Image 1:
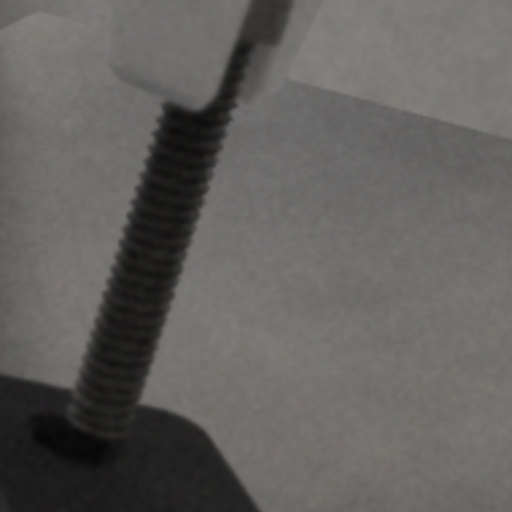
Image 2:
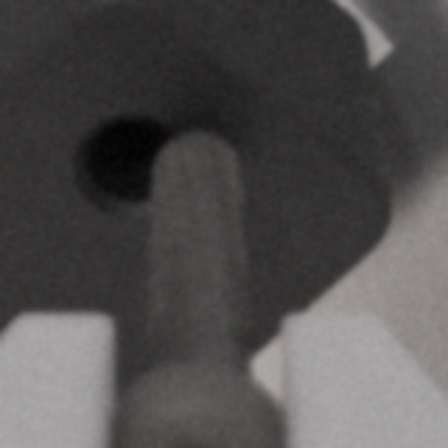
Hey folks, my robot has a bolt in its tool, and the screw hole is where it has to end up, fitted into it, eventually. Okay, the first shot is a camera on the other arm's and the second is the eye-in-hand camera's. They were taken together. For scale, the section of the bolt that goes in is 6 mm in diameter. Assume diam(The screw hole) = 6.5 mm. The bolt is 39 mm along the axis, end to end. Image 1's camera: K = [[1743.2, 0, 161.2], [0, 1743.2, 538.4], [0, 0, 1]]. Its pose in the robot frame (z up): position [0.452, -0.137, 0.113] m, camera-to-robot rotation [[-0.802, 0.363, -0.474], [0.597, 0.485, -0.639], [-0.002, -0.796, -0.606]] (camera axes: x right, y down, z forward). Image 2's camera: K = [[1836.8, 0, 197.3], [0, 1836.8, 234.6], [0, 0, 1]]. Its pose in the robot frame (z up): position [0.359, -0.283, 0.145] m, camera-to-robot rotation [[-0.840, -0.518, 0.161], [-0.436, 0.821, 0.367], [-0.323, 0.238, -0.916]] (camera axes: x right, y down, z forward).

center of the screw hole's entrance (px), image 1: (71, 440)
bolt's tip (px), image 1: (96, 425)
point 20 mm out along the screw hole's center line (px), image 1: (165, 229)
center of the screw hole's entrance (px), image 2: (133, 167)
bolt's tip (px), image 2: (197, 170)
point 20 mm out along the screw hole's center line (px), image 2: (119, 336)
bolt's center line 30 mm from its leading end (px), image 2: (197, 392)
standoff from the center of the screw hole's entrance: 0 mm
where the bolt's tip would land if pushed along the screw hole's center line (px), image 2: (197, 167)
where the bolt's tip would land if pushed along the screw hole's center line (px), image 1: (95, 429)

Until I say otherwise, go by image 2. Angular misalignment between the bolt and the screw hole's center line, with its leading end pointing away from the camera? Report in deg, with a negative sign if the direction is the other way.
+7

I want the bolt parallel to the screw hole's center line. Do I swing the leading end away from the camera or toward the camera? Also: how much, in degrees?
toward, 7°

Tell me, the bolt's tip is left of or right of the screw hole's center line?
right

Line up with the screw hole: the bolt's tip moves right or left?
left

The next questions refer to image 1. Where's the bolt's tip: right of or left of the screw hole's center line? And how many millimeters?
right, 1 mm

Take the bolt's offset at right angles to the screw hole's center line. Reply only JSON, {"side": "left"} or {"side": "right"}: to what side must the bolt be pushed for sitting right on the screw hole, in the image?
{"side": "left"}
